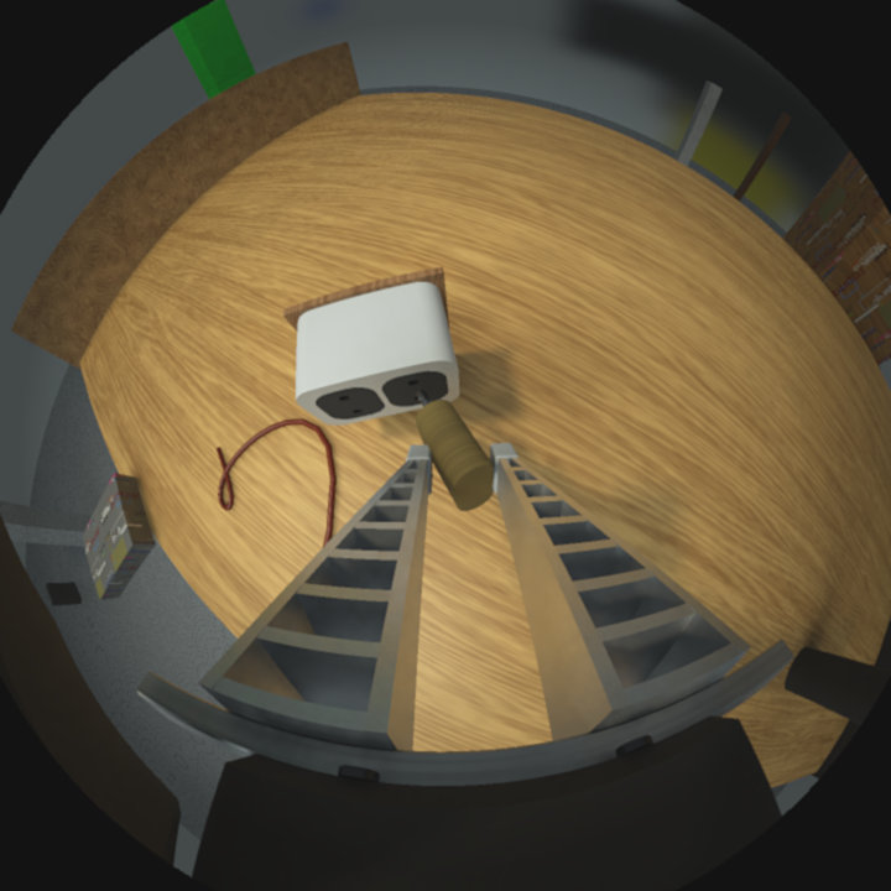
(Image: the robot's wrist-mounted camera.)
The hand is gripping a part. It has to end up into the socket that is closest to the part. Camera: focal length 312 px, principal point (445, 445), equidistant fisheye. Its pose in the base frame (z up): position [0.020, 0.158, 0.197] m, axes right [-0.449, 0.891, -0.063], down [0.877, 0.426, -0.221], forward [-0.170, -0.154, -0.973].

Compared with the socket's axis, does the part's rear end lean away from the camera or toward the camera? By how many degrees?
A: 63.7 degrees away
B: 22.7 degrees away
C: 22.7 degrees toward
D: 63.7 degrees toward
C

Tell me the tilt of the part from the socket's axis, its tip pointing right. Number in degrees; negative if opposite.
-15.6

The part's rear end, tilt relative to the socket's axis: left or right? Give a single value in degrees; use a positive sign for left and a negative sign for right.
-15.6

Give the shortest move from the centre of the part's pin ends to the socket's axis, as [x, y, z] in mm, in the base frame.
[1.4, -1.8, 1.7]

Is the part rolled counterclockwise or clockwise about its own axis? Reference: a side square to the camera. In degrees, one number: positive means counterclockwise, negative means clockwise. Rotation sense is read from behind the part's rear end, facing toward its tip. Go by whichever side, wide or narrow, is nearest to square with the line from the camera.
-9.8

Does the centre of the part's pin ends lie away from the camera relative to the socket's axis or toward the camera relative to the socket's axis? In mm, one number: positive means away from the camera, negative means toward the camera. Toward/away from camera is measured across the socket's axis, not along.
1.5

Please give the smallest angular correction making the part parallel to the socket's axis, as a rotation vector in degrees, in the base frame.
[-13, 17, -18]

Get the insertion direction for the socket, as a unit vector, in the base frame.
[-0.80, -0.61, 0.00]

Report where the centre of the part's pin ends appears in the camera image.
(424, 406)

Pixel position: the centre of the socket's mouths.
(416, 390)

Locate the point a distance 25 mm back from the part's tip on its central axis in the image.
(447, 443)

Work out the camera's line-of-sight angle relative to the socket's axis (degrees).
66.0

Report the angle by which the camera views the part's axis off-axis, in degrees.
48.4

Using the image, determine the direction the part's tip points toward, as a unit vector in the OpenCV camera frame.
[-0.43, -0.72, 0.55]

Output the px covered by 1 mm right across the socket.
2.1

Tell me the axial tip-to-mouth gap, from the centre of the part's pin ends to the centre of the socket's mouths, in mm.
7.9

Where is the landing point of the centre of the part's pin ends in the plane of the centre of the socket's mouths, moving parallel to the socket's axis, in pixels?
(421, 391)
